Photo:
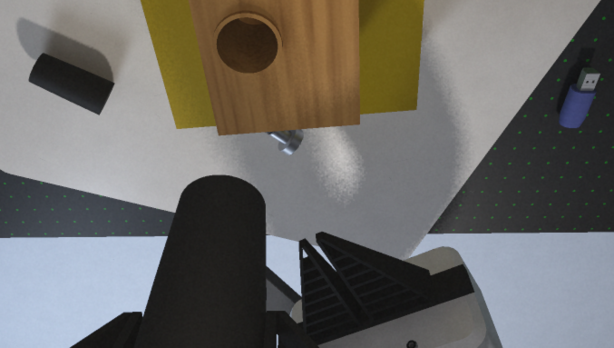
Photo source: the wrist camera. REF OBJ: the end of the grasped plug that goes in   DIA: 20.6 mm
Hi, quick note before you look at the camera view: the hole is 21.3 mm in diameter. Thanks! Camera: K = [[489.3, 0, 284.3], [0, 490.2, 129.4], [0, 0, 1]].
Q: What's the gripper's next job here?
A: It's lined up and straight, so push it straight in.
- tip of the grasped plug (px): (222, 207)
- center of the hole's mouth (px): (247, 46)
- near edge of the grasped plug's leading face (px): (227, 175)
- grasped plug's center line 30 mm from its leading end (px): (203, 334)
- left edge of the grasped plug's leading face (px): (179, 201)
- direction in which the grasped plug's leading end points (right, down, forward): [0.00, -0.59, 0.81]
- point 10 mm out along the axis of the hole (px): (245, 59)
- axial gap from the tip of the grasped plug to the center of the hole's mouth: 78.3 mm
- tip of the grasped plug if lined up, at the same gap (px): (223, 207)
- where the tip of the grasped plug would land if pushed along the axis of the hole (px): (246, 46)
